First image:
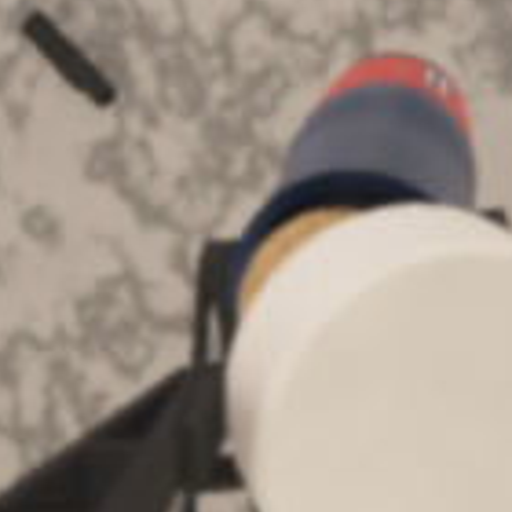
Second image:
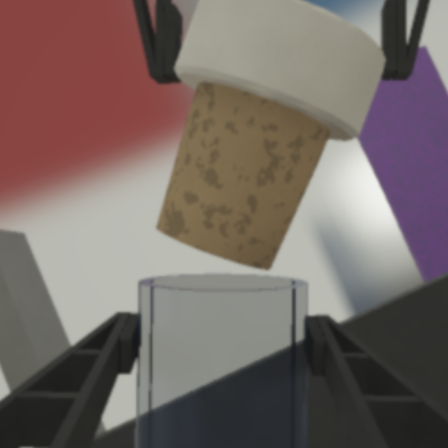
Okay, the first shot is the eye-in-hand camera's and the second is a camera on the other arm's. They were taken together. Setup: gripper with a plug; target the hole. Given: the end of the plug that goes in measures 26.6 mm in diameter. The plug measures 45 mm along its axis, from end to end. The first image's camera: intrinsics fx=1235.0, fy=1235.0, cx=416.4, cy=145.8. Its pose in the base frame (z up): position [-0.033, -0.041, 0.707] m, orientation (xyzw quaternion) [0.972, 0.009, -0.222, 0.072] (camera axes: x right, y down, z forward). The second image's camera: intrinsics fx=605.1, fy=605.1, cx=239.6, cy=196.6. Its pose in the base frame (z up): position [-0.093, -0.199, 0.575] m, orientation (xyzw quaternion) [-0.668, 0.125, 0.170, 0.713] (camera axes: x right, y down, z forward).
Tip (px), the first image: (332, 301)
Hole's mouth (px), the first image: (352, 292)
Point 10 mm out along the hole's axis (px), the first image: (346, 314)
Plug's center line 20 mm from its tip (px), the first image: (379, 353)
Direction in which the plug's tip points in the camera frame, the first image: [-0.32, -0.17, 0.93]
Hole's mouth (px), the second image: (223, 281)
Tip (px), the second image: (213, 247)
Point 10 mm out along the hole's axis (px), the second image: (224, 228)
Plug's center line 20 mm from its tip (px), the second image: (249, 150)
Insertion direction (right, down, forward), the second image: [-0.01, 1.00, -0.04]
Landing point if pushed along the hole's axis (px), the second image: (213, 280)
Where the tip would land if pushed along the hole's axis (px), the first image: (336, 287)

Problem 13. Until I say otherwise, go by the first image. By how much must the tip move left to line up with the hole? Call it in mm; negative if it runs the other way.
-2.1

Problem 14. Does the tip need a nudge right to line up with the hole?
Yes

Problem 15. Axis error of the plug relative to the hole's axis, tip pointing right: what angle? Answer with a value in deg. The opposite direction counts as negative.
-19

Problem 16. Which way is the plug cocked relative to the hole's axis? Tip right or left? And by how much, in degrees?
19° left

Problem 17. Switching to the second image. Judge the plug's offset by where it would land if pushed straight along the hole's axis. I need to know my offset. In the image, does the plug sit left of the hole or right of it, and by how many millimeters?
Left of it, 2.0 mm

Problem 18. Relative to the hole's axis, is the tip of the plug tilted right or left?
Left
